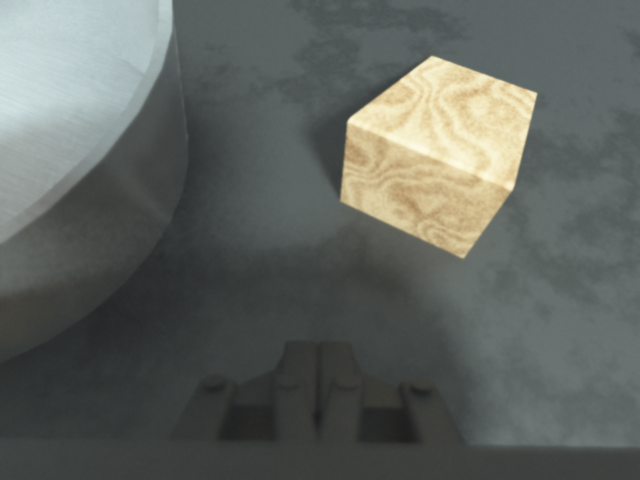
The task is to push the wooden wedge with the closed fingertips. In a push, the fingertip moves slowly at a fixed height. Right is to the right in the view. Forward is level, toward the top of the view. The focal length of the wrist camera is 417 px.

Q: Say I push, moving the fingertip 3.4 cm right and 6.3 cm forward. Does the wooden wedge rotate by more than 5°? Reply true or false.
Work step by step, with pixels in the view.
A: The push goes from [317, 371] to [423, 176].
In the view, it goes mostly up.
The center of mass is at [442, 143].
The push's line passes through the center of mass.
Pushing up, through the center of mass, slides it with almost no turn.
Answer: false

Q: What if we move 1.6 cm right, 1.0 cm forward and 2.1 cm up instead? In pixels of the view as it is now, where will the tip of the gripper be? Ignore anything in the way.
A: [388, 309]

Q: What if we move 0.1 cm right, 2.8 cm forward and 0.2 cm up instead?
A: [320, 270]

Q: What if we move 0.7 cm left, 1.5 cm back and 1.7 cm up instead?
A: [282, 430]
